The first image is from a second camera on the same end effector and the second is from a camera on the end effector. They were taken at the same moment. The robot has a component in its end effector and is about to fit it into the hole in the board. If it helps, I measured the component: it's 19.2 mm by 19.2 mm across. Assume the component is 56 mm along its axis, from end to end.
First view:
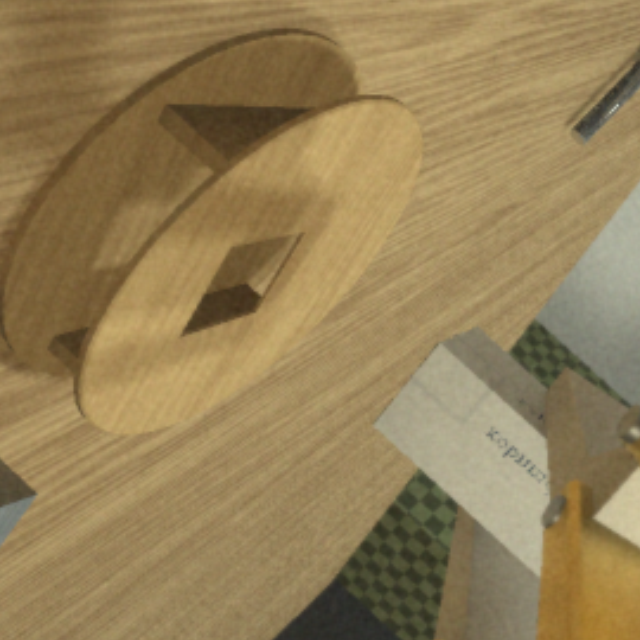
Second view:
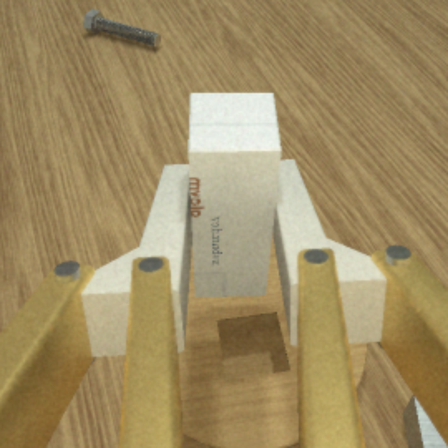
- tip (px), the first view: (425, 372)
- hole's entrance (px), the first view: (248, 285)
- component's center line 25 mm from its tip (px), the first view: (530, 467)
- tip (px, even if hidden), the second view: (229, 267)
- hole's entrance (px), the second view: (252, 343)
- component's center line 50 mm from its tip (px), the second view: (232, 138)
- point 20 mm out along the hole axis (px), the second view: (255, 310)
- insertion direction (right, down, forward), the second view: [-0.03, 0.74, 0.68]
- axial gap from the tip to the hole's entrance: 32 mm
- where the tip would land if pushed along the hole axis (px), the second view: (227, 325)
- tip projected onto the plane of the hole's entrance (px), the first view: (291, 250)
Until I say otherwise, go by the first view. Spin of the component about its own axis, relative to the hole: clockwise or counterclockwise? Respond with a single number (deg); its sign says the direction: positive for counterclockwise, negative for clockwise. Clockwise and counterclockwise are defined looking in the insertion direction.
-7
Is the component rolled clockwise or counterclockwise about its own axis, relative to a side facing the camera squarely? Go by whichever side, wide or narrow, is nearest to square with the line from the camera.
counterclockwise
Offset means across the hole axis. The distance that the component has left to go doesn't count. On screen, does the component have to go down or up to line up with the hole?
Down
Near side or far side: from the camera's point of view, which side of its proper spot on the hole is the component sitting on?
Far side
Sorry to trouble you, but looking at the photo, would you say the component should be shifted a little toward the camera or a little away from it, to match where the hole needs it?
toward
